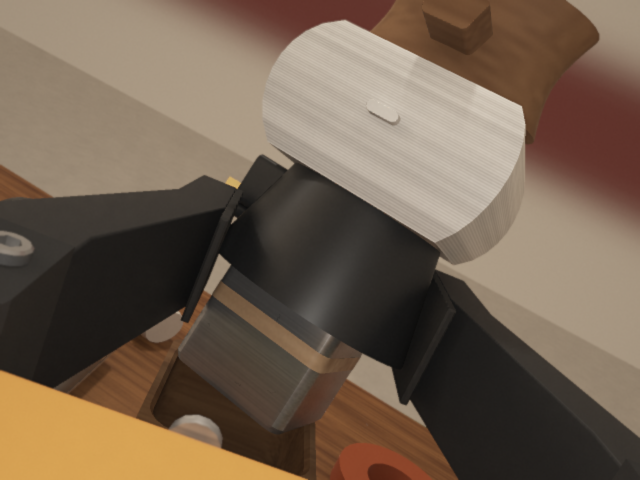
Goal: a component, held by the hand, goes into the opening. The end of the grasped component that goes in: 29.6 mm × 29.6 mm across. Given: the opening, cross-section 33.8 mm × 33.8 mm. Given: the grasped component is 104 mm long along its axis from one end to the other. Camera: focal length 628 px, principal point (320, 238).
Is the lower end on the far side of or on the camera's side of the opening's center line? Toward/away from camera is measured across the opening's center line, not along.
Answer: far side
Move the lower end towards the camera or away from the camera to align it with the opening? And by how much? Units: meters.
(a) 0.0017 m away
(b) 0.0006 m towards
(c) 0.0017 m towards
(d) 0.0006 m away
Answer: c
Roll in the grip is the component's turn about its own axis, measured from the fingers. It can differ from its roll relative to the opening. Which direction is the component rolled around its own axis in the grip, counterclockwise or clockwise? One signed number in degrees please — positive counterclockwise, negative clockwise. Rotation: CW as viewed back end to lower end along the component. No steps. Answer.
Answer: -27
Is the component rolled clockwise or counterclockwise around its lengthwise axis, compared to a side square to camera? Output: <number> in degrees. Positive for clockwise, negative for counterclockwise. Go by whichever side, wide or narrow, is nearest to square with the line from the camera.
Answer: 18
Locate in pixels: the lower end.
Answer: (249, 389)
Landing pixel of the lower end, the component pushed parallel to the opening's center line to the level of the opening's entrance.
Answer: (243, 403)
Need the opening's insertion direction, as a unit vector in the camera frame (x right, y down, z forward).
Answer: [-0.43, 0.87, 0.23]
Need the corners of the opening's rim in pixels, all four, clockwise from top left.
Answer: (182, 344), (306, 395), (305, 479), (149, 417)
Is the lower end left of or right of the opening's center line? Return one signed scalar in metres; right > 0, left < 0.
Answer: 0.0009
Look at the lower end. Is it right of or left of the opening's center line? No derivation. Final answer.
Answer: right
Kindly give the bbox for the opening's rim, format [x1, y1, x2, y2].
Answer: [149, 344, 306, 479]
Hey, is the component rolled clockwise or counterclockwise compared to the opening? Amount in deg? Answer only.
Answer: clockwise, 29°
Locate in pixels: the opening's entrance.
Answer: (238, 405)
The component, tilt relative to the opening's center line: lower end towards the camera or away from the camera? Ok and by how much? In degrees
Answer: towards, 12°
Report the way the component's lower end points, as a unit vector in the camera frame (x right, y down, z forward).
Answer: [-0.54, 0.84, 0.02]
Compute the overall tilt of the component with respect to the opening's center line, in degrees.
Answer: 14°
